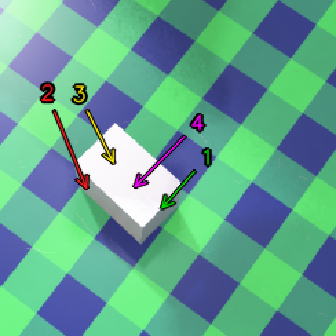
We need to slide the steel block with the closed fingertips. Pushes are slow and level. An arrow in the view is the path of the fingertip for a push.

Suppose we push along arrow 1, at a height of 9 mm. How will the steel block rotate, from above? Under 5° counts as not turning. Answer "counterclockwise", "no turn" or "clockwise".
clockwise
